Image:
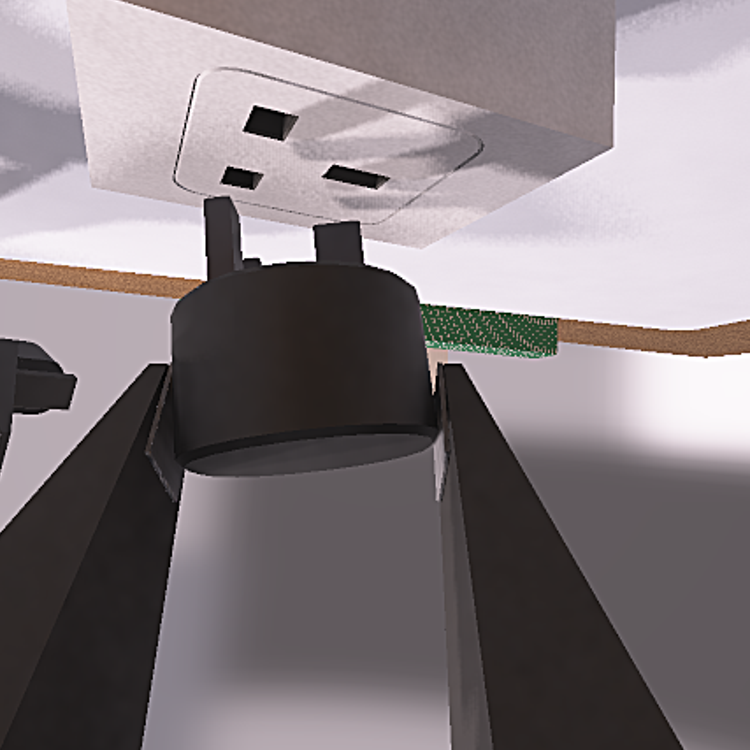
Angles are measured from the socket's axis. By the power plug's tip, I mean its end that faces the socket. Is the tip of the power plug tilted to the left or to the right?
The tip is tilted to the left.
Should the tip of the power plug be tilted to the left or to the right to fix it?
The tip should be tilted to the right.
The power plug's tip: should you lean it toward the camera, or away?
toward
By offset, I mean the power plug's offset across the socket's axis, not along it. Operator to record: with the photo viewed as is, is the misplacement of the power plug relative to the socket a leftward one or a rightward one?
Leftward
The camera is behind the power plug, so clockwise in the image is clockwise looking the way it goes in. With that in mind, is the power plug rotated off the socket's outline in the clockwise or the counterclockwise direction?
It's rotated off in the counterclockwise direction.
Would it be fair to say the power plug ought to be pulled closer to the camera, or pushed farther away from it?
pulled
